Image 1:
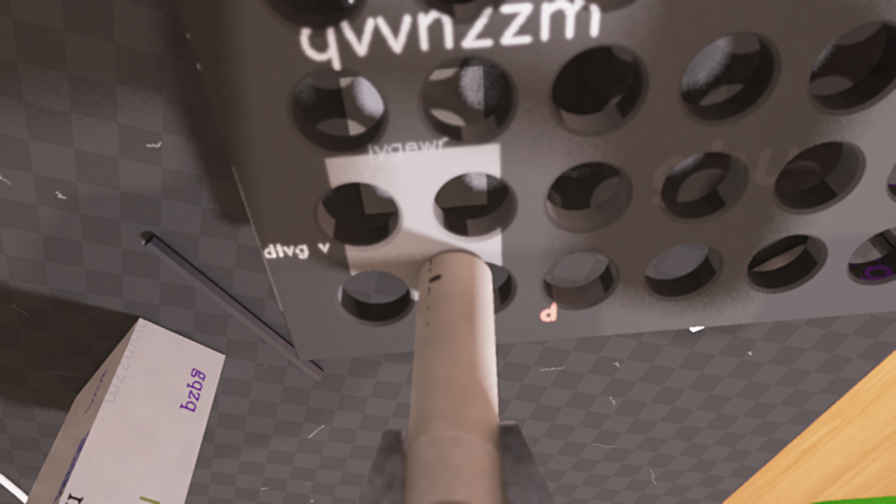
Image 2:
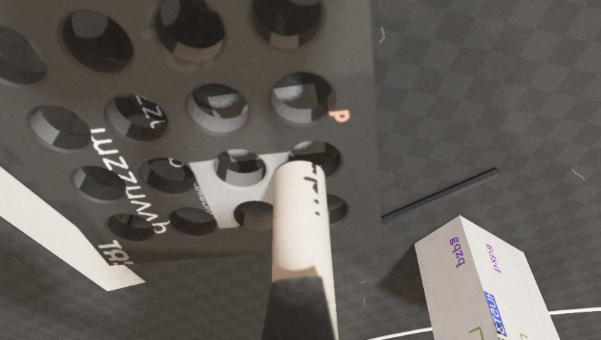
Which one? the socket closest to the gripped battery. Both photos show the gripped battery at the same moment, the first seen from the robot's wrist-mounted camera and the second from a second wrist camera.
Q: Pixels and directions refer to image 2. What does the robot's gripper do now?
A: Tilt the gripped battery's back end 2° to the left and 4° toward the viewer, pivoting on its tip. Shift the gripped battery 4.2 mm to the right and 5.0 mm toward the viewer. Then slide it straight in.
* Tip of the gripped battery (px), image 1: [455, 277]
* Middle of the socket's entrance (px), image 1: [477, 291]
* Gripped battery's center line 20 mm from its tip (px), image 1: [454, 357]
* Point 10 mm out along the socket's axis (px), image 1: [481, 327]
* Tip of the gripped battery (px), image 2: [299, 177]
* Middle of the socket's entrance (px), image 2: [314, 162]
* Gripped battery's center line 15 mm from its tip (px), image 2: [300, 221]
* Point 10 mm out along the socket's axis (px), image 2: [314, 189]
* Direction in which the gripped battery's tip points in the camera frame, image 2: [-0.03, -0.75, 0.66]
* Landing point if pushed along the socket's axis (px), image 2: [299, 175]
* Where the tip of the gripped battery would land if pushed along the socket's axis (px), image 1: [455, 275]
